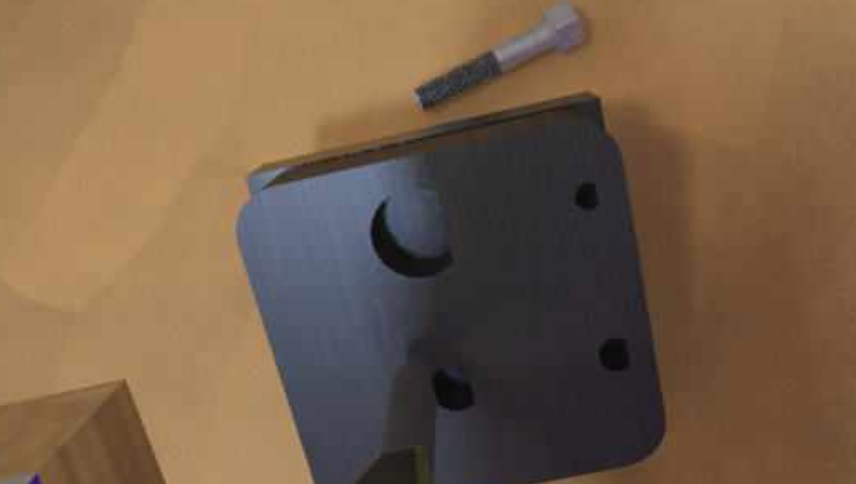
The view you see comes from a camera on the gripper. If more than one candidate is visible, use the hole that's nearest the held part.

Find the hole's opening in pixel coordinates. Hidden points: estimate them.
(455, 387)
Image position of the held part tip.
(417, 385)
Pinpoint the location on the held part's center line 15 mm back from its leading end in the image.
(413, 425)
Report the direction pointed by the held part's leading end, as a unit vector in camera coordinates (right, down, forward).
[-0.01, -0.32, 0.95]
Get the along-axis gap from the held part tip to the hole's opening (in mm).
11.4 mm
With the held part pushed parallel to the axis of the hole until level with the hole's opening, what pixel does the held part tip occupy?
(420, 361)
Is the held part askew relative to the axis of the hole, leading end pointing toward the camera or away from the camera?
toward
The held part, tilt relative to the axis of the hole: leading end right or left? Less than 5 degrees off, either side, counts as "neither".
neither
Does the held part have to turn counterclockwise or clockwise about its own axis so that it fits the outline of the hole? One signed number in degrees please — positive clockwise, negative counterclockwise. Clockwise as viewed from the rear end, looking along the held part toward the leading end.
0
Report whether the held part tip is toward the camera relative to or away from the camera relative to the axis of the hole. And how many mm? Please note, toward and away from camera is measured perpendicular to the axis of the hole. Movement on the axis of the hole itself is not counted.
toward, 5.7 mm
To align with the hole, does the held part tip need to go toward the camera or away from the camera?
away
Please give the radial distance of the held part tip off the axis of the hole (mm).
9.8 mm
